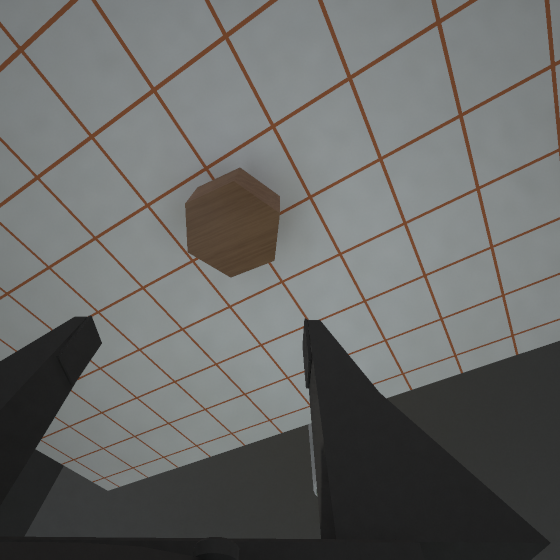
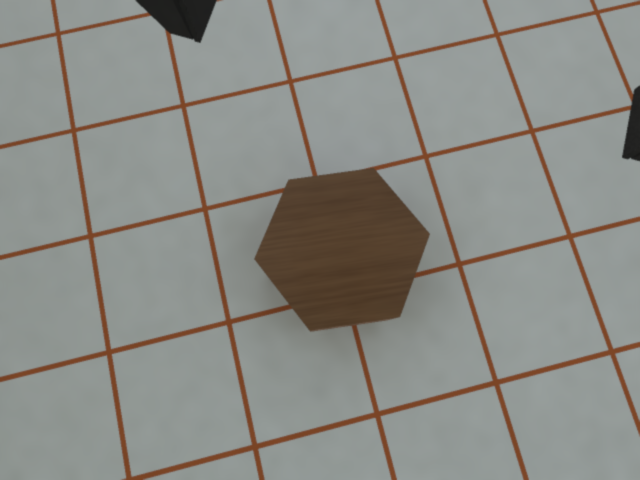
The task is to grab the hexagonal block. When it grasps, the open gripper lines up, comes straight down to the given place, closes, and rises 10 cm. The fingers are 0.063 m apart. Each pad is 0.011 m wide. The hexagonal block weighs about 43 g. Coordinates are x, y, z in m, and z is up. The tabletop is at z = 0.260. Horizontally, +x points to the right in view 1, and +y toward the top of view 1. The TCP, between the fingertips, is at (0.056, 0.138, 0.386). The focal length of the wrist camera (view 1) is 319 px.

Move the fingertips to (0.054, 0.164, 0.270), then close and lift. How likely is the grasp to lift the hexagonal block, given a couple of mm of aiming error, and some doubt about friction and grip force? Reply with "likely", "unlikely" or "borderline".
unlikely

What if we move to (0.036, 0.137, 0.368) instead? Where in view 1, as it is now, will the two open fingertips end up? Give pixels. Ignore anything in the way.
(67, 296) and (244, 299)

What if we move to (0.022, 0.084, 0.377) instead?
(66, 412) and (216, 414)

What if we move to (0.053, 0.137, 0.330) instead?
(150, 250) and (288, 252)

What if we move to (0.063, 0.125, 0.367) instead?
(150, 321) and (316, 324)

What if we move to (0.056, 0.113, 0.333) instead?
(165, 296) and (294, 298)

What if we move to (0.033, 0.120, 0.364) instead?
(80, 327) and (240, 329)

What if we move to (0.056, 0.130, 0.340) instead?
(153, 274) and (296, 276)

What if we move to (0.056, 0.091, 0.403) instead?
(115, 470) and (300, 472)
